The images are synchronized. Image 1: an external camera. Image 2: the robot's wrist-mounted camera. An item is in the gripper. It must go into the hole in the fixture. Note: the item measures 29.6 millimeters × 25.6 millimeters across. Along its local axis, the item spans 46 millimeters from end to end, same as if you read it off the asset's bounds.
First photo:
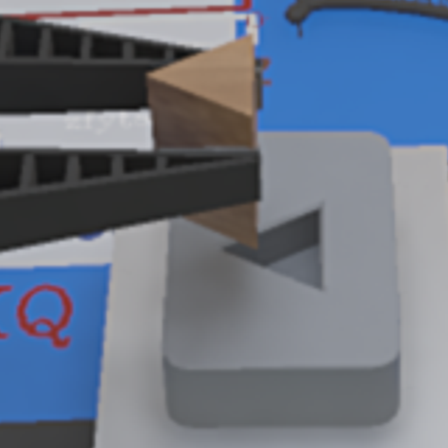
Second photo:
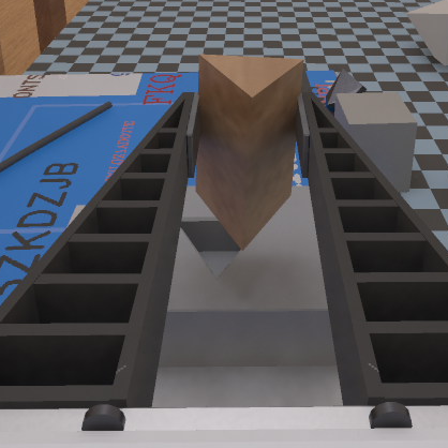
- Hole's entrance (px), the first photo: (286, 245)
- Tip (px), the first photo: (224, 206)
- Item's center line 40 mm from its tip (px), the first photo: (218, 91)
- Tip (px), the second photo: (243, 210)
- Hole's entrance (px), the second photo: (219, 235)
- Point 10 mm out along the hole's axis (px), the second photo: (219, 210)
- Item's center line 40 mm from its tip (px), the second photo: (250, 88)
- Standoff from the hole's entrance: 21.6 mm
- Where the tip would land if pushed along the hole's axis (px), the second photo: (243, 269)
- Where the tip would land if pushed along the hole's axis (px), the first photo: (227, 268)

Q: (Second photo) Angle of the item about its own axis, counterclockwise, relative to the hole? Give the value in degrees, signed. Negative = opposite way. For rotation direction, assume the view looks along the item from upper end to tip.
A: 0

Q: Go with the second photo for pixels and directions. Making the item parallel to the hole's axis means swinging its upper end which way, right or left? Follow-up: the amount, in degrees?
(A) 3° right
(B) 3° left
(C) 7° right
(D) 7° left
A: B

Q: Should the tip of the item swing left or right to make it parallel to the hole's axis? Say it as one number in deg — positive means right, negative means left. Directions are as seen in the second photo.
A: +3

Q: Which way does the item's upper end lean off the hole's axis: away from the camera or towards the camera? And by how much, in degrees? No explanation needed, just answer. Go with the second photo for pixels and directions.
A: 0°

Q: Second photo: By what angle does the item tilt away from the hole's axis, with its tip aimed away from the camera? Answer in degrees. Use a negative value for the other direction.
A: 0

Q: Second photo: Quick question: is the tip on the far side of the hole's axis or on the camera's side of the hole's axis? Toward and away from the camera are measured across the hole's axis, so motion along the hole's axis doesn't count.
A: Camera's side
